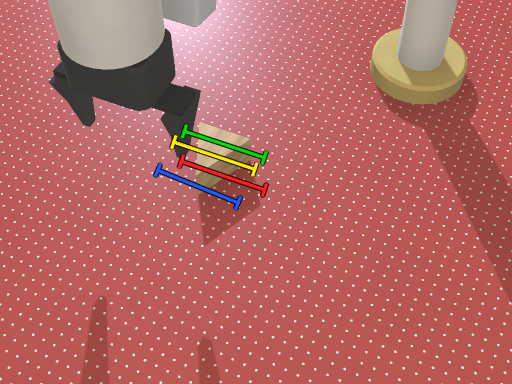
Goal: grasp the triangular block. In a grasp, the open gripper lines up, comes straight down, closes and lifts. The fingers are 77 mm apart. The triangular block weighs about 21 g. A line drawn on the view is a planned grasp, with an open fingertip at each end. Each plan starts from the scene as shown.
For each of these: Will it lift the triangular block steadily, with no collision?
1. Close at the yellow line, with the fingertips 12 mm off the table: Yes
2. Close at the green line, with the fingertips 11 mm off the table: Yes
